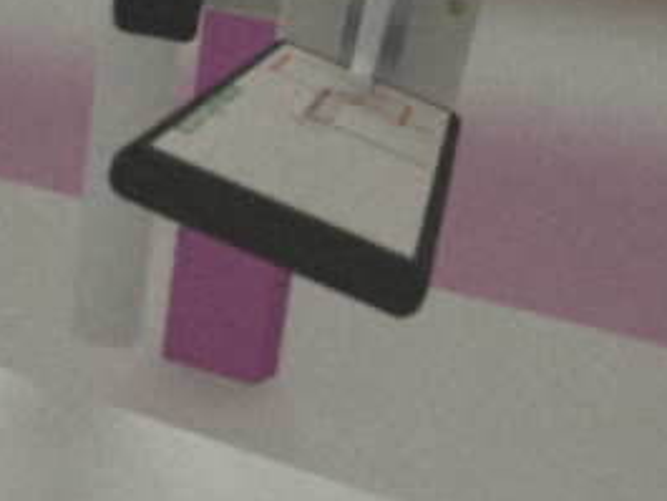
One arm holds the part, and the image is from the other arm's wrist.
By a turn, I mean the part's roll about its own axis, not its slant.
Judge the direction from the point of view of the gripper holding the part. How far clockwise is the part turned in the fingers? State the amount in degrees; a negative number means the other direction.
-11

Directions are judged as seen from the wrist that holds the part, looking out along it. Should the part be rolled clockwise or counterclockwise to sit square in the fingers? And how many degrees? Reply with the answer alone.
11 deg clockwise

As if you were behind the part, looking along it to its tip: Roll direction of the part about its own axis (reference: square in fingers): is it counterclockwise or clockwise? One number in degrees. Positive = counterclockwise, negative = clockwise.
11

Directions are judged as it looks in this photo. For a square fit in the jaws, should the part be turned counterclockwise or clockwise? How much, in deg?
11 deg counterclockwise
